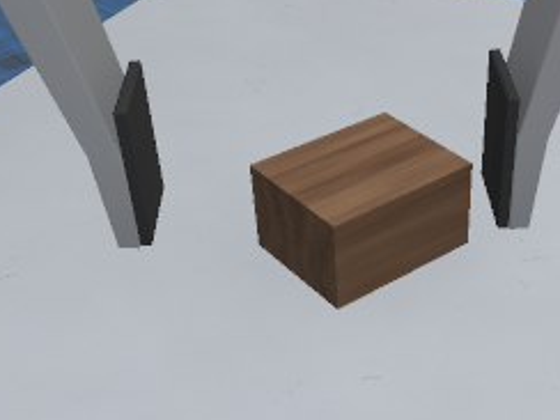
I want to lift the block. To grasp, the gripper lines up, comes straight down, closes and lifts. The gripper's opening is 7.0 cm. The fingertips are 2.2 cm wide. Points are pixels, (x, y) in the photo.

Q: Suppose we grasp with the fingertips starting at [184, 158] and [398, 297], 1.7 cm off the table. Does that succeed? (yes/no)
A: yes
